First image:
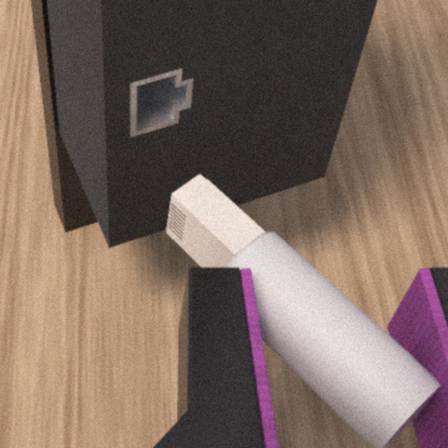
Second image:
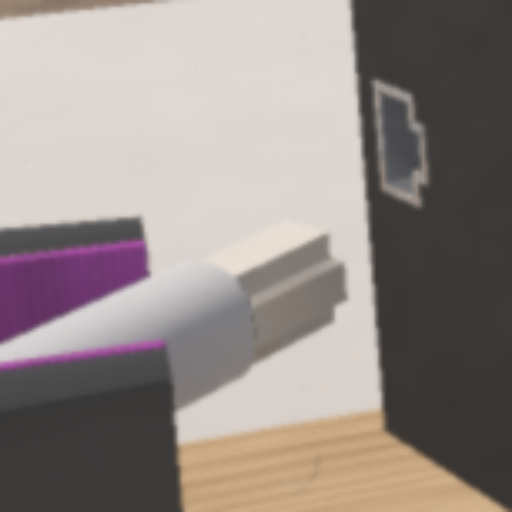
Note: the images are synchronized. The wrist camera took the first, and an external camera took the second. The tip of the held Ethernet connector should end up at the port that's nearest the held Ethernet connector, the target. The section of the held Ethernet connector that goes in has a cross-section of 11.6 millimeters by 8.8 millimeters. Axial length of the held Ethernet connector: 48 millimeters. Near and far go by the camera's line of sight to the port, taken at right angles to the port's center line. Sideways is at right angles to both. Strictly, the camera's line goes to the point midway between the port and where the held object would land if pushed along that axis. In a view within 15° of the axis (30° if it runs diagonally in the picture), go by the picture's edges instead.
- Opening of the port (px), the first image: x=155, y=103
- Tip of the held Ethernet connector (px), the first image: x=181, y=203
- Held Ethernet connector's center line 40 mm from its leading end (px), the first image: x=367, y=378
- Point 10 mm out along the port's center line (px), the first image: x=179, y=147
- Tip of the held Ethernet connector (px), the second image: x=312, y=270
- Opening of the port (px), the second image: x=396, y=143
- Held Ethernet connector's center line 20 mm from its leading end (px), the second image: x=180, y=335
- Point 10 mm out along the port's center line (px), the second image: x=320, y=161
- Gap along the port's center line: 12.2 mm
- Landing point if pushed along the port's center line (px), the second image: x=405, y=244
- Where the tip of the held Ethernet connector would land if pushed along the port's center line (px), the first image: x=154, y=150
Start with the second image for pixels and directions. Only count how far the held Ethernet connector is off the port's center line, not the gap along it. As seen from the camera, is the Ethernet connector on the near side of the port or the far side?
far
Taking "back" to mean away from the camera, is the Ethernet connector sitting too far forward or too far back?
too far back
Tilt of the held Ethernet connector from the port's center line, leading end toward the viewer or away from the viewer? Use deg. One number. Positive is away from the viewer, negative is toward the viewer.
18
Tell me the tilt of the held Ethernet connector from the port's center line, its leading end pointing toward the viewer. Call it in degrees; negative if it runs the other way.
-18
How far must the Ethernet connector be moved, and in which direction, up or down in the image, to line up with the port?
12.3 mm up
